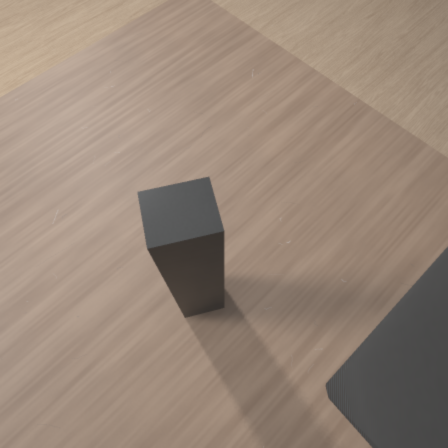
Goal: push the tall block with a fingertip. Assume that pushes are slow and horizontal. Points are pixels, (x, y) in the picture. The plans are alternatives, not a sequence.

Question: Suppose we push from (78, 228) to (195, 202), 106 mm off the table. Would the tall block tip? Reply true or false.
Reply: true

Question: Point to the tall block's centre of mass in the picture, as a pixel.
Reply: (193, 267)

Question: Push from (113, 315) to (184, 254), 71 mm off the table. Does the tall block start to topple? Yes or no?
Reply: Yes
